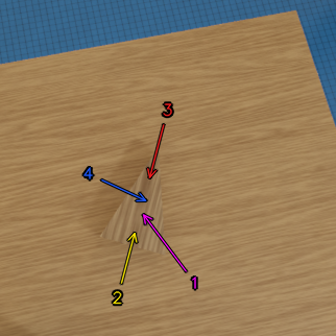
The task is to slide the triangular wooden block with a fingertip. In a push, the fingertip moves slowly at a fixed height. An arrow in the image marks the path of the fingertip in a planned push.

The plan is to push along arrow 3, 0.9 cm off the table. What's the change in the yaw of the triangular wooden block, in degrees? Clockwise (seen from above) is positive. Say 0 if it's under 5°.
0
